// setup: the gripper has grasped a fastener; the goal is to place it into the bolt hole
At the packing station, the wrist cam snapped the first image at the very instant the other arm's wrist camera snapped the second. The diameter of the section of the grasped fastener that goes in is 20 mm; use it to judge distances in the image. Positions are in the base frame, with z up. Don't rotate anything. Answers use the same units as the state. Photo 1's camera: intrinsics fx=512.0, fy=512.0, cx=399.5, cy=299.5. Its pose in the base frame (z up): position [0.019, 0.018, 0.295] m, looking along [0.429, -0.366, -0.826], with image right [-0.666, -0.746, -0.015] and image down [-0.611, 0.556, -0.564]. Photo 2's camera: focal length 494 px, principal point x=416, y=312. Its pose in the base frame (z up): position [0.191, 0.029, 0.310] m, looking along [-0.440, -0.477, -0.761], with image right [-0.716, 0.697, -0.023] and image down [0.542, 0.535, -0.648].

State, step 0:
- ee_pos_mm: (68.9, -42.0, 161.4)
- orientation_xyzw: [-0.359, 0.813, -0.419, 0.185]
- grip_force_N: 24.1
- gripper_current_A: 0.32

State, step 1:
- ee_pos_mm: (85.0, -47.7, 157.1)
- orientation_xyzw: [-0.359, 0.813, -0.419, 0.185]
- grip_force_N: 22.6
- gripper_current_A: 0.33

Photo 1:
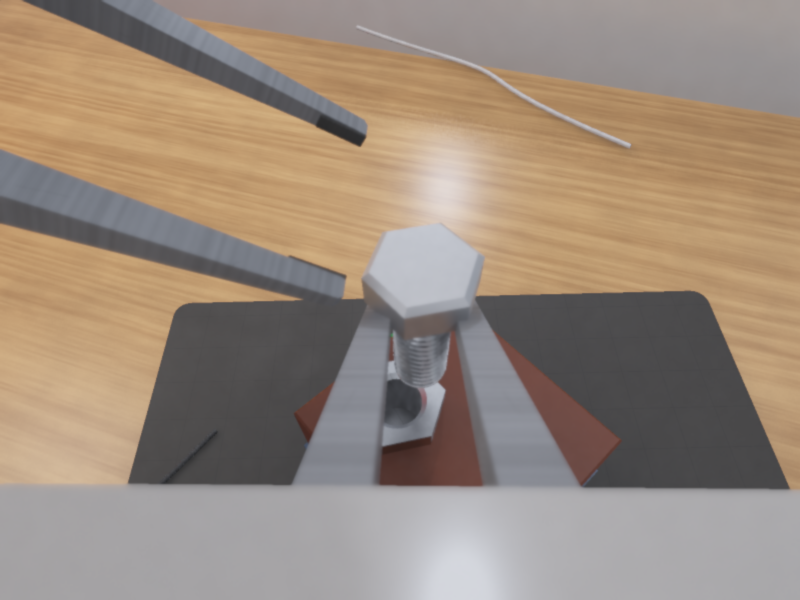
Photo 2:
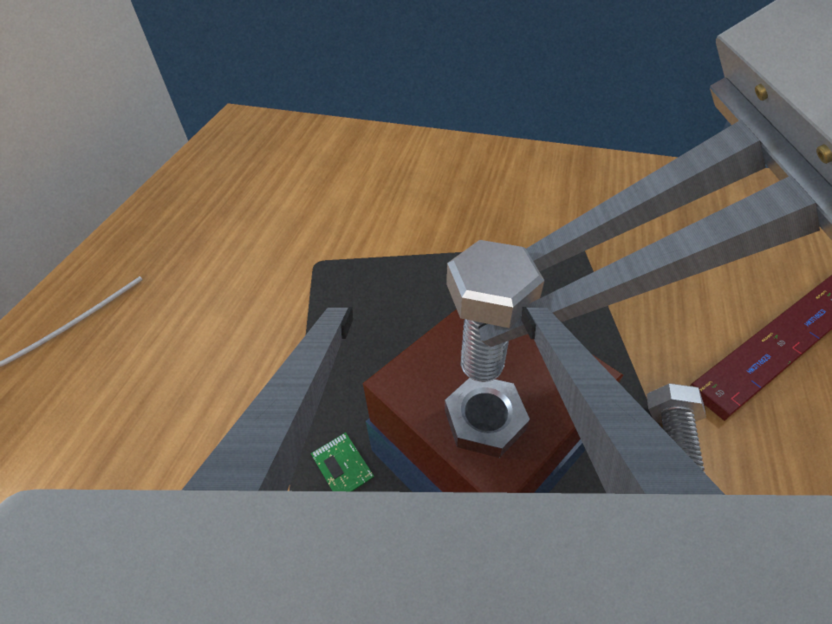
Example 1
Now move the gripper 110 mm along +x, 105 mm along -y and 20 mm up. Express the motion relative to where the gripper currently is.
(110.0, -105.0, 20.0)
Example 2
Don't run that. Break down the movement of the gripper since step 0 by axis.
(16.1, -5.7, -4.3)
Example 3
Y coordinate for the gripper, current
-47.7
